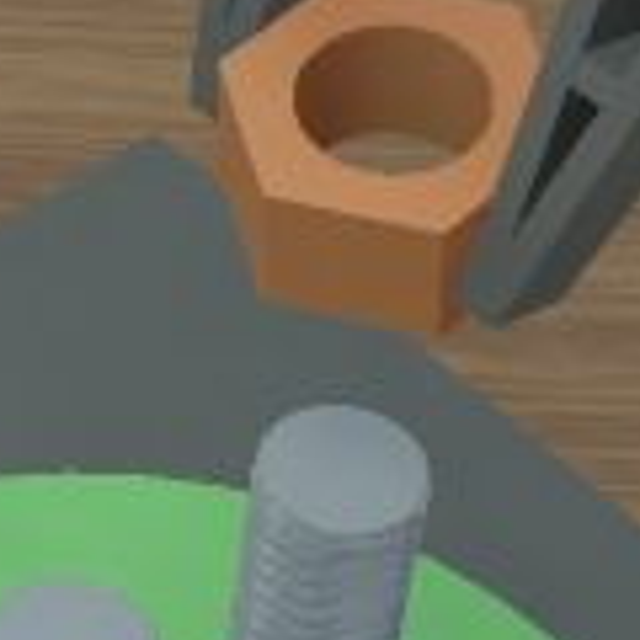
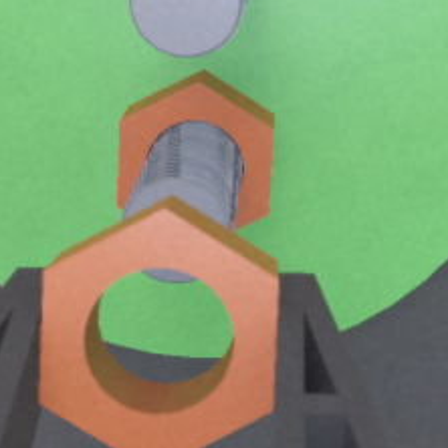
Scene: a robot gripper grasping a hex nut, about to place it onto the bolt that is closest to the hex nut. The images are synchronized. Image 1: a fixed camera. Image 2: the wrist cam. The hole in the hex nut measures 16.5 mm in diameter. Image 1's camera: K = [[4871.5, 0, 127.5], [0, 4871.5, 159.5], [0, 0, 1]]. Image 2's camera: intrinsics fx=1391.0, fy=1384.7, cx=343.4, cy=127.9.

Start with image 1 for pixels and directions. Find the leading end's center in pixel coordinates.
[389, 207]
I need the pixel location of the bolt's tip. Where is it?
[343, 466]
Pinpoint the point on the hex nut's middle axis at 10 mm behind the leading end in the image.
[392, 128]
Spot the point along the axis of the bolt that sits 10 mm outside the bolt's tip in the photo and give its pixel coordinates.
[358, 388]
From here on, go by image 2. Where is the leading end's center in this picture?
[167, 316]
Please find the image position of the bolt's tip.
[175, 232]
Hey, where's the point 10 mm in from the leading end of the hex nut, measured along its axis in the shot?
[161, 334]
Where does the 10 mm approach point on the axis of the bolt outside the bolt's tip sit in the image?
[169, 253]
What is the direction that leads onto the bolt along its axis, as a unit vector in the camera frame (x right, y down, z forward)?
[-0.04, -0.20, 0.98]
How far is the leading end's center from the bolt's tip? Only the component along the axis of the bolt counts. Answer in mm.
29.5 mm
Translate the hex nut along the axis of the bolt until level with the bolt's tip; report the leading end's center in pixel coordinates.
[186, 245]
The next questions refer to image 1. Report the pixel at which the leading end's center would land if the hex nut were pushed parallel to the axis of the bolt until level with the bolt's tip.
[346, 446]
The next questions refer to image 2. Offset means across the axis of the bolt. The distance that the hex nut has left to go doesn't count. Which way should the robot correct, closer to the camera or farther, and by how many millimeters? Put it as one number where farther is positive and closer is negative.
-1.5 mm
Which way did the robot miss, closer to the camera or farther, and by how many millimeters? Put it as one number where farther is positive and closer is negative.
+1.5 mm
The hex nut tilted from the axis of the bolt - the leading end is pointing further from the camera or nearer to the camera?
Further
